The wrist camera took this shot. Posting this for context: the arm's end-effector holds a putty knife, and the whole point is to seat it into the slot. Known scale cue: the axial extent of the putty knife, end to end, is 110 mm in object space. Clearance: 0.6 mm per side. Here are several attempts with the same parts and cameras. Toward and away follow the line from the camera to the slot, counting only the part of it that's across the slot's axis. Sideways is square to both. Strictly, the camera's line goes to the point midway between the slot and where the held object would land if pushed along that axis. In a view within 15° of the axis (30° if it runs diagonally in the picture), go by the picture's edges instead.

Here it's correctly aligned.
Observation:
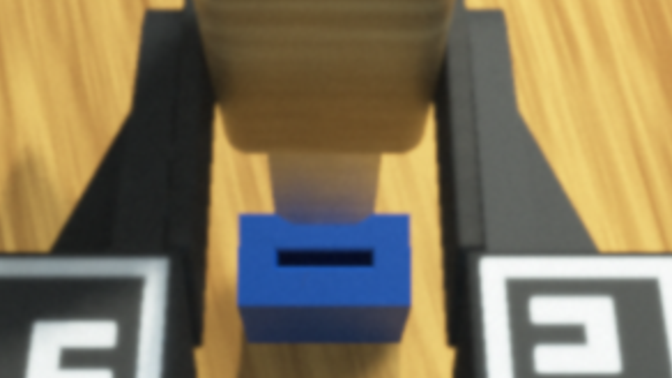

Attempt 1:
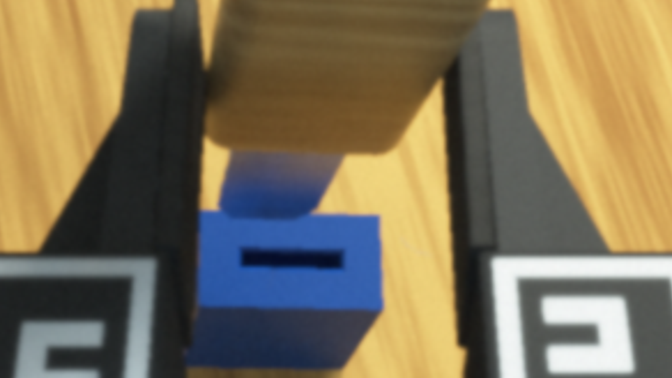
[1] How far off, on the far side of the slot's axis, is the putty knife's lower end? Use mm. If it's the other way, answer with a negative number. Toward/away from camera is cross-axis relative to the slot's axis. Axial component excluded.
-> 0

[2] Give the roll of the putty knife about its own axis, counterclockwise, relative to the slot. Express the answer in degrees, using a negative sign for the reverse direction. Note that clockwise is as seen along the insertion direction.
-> -1

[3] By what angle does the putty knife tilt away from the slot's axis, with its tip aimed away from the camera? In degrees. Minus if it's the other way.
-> 7

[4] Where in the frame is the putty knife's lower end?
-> (261, 217)

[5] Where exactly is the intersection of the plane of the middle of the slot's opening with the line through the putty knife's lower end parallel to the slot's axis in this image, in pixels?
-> (252, 243)

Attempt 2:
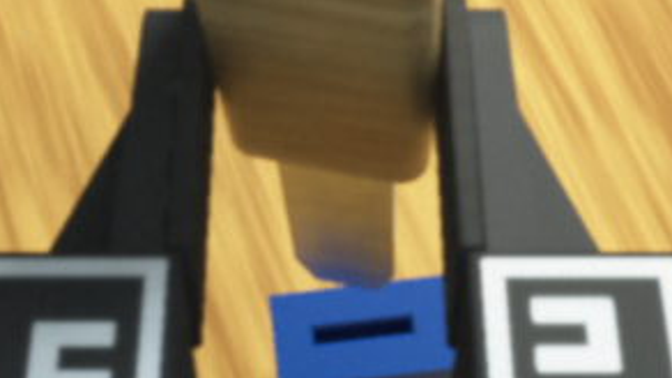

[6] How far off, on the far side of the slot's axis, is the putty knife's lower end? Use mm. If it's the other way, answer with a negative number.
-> 0

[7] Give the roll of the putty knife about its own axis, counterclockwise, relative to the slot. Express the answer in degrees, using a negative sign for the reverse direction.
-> -19

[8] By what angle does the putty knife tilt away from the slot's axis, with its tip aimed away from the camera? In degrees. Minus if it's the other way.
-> 1

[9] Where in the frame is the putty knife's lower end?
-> (347, 283)

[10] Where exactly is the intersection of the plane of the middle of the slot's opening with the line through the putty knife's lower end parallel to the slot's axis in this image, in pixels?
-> (347, 331)

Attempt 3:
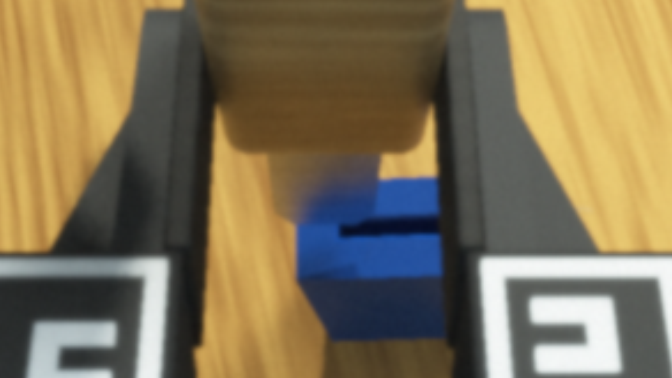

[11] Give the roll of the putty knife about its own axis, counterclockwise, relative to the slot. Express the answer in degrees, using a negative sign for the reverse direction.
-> 0

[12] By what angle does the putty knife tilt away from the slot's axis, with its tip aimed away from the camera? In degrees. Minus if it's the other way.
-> 7

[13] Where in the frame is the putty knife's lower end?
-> (324, 222)

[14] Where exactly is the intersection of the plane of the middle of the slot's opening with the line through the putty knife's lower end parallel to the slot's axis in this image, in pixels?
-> (328, 231)

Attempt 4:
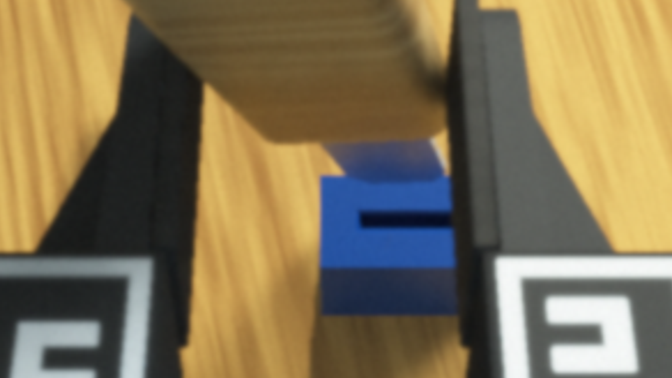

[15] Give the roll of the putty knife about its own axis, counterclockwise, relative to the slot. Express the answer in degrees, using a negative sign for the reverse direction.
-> 0

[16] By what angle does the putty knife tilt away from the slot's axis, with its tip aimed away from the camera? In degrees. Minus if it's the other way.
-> 8

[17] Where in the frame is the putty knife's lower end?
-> (403, 180)

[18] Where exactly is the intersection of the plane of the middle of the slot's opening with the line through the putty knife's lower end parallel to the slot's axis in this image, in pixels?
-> (396, 219)
